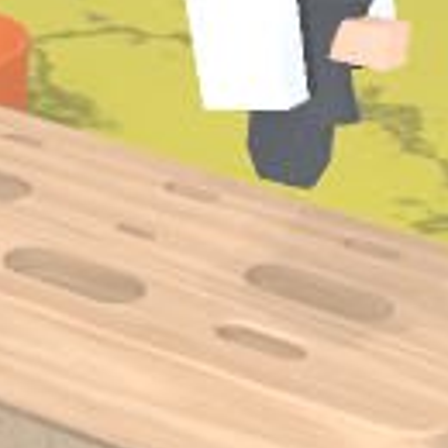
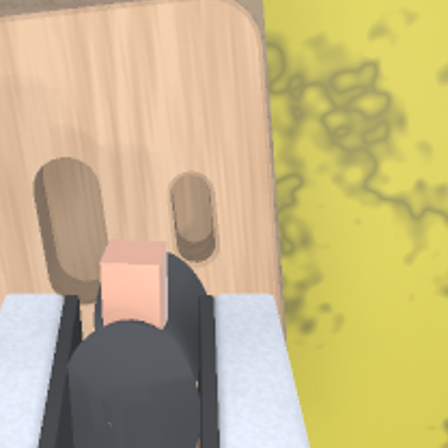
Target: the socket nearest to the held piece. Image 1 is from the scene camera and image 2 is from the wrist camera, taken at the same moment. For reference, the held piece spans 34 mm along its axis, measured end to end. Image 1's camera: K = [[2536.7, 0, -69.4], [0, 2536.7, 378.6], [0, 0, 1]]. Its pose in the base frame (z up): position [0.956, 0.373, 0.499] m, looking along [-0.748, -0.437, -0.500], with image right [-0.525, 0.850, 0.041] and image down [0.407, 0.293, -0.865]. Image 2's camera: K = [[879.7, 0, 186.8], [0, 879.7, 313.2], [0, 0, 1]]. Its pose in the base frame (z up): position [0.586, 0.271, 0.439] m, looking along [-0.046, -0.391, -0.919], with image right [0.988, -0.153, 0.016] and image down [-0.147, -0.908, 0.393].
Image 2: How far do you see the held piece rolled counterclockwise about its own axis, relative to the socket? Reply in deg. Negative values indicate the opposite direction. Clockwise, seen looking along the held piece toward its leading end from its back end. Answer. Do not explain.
-6
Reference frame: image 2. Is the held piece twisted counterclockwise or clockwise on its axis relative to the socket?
Clockwise
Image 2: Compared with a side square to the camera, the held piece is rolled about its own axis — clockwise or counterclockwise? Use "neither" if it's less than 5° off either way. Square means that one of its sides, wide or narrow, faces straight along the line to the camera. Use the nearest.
Counterclockwise
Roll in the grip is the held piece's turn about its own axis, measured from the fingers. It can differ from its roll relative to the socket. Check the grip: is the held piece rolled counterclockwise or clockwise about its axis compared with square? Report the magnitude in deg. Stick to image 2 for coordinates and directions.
0°
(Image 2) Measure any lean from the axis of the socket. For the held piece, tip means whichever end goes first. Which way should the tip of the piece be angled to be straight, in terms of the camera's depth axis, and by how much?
Away from the camera, 5°
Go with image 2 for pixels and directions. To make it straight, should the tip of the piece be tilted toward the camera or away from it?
The tip should be tilted 5° away from the camera.
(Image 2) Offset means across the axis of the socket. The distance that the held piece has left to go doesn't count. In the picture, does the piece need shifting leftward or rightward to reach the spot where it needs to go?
It needs shifting rightward.
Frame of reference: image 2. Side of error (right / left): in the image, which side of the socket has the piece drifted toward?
Left
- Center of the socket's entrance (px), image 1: [261, 338]
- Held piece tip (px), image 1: [285, 180]
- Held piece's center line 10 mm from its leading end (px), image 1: [291, 125]
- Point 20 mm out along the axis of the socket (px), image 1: [273, 239]
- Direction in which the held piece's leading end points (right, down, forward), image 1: [-0.04, 0.93, 0.37]
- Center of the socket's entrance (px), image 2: [193, 220]
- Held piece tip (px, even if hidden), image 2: [164, 287]
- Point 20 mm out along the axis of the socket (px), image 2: [196, 256]
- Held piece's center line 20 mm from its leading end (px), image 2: [147, 352]
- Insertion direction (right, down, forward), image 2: [-0.02, -0.39, 0.92]
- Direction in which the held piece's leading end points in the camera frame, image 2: [0.10, -0.48, 0.87]
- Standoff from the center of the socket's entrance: 29 mm
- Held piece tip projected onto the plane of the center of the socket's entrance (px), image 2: [165, 231]
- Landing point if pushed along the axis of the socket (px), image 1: [268, 324]
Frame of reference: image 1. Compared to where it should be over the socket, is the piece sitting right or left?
right
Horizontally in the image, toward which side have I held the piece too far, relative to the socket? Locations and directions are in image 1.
The right.
